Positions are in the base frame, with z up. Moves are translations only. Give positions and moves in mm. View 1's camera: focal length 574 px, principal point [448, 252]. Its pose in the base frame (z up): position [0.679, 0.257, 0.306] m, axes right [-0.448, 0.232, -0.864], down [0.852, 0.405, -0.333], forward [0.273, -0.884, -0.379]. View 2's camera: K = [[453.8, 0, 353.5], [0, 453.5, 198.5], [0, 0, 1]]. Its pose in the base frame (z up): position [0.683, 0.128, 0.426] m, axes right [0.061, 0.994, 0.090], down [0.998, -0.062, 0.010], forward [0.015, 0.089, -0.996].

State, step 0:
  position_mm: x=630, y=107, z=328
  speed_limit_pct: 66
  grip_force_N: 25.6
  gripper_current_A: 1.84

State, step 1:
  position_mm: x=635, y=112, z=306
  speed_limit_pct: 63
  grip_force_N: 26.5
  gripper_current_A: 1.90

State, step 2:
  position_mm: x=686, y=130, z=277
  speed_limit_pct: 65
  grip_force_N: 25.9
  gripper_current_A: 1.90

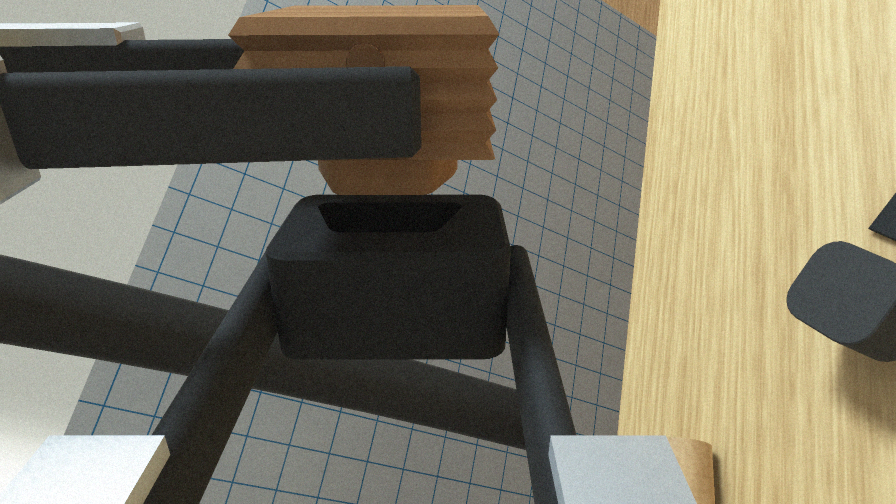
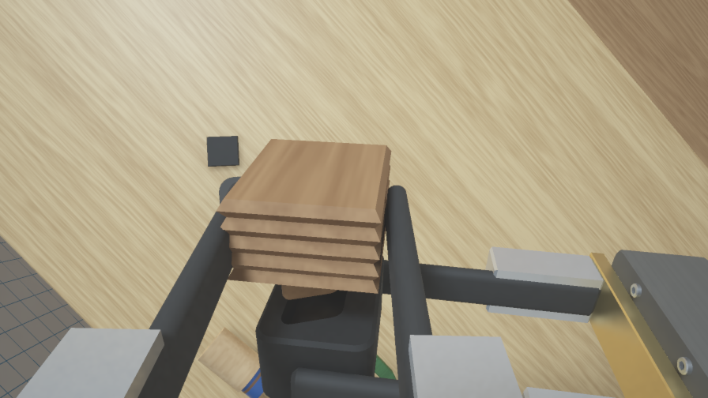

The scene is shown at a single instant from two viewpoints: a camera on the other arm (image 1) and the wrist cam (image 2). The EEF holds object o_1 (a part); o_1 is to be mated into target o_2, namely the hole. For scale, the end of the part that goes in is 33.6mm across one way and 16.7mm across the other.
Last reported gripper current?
1.90 A
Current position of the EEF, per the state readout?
x=686, y=130, z=277
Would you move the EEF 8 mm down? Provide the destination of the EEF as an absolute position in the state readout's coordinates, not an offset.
x=686, y=130, z=269
